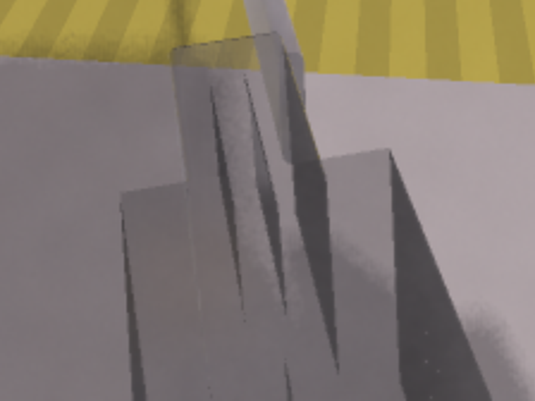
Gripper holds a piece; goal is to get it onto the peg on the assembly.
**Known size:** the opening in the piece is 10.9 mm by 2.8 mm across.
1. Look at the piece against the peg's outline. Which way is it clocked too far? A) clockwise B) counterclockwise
B
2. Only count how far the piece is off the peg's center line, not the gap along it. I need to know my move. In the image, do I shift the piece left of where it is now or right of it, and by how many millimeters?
Right of it, 4.8 mm
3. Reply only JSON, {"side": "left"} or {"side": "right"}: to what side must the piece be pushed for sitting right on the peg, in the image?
{"side": "right"}
